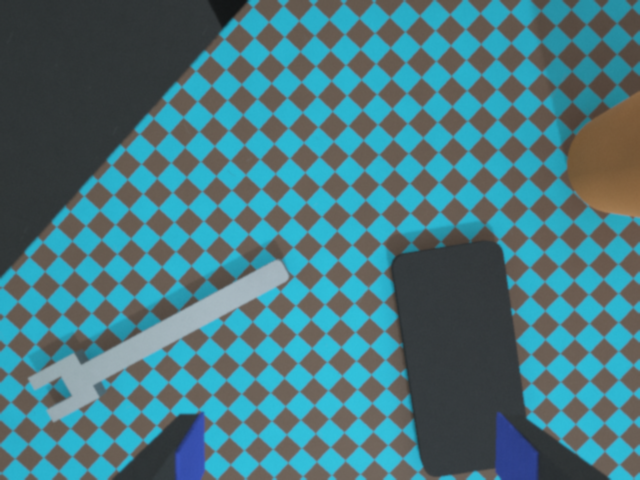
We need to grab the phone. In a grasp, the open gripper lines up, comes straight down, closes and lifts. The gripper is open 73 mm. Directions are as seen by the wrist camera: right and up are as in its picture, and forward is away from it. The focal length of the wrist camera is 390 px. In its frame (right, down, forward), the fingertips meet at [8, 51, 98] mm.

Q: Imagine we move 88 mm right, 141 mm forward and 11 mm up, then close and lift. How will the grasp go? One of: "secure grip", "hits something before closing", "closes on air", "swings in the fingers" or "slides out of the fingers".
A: hits something before closing

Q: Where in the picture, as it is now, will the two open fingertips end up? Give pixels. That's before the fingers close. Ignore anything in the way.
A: [416, 303] and [535, 304]

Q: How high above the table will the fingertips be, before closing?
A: 4 mm

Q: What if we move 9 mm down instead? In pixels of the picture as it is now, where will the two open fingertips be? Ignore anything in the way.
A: [204, 475] and [495, 476]

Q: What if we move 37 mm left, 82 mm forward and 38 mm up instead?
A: [178, 266] and [336, 266]

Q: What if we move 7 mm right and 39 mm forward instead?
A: [256, 384] and [465, 384]

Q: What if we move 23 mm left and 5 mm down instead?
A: [112, 461] and [403, 462]
